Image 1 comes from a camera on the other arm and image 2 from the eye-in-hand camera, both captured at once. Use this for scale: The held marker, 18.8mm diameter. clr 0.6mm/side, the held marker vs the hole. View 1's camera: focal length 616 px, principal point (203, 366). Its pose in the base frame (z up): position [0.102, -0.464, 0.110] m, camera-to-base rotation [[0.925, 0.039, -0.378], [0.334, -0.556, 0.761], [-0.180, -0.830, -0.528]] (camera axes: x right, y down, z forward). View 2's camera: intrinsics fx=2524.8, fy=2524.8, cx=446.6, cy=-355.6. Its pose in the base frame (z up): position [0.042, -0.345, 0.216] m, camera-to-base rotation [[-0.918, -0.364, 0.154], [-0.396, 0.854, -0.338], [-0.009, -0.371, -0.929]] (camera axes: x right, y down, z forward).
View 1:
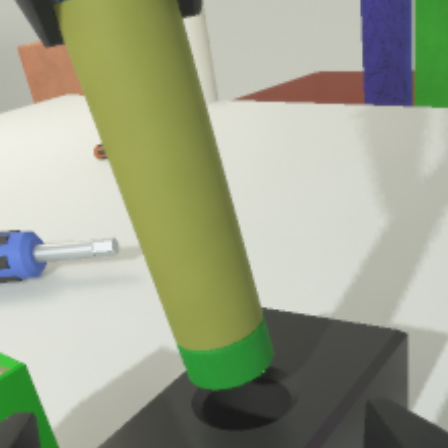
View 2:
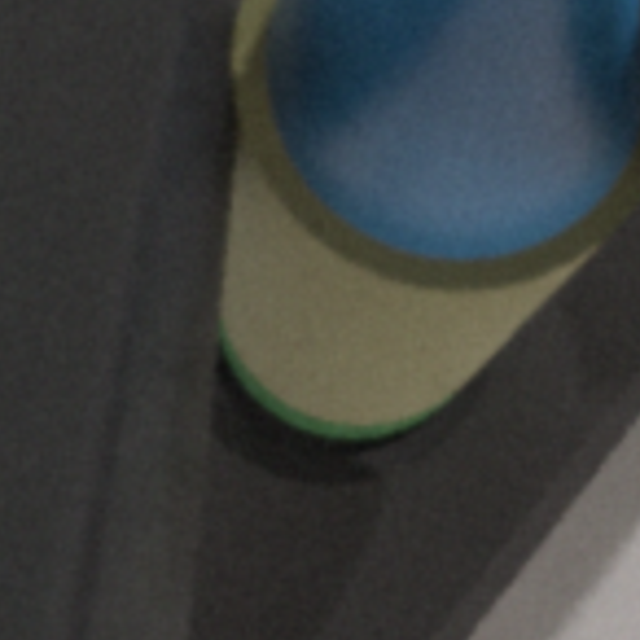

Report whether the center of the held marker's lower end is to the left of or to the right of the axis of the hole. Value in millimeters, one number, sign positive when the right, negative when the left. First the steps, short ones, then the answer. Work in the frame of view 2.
Leading end at (352, 294), hole at (334, 308)
Gap along the axis ≈ 8.2 mm
Pushed straight in, it lands at (357, 309)
Its miss has a component of 23.7 px to the right
Scale that way ≈ 14.06 px/mm
Offset = 23.7 / 14.06 = 1.7 mm
=> 1.7
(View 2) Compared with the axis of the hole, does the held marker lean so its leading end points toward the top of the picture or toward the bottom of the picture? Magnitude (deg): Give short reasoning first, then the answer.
Leading end at (352, 294)
50 mm back along its center line: (414, 158)
If it were straight, that would be at (309, 161)
The difference has a component of 3.8 px toward the top of the picture
At about 20.2 px/mm, that's 3.8 / 20.2 = 0.2 mm
Its back end leans asin(0.2 / 50) = 0° that way
=> 0°
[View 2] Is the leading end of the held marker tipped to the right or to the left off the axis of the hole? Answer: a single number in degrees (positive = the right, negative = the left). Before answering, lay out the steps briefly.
Leading end at (352, 294)
50 mm back along its center line: (414, 158)
If it were straight, that would be at (309, 161)
The difference has a component of 105.2 px to the right
At about 20.11 px/mm, that's 105.2 / 20.11 = 5.2 mm
Its back end leans asin(5.2 / 50) = 6° that way, so its leading end points to the left
=> -6
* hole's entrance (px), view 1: (244, 395)
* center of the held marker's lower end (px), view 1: (231, 365)
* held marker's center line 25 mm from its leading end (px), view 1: (197, 261)
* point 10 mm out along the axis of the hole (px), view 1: (238, 357)
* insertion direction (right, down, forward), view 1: [0.18, 0.83, 0.53]
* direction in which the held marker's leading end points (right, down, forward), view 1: [0.28, 0.80, 0.52]
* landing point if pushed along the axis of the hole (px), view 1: (237, 396)
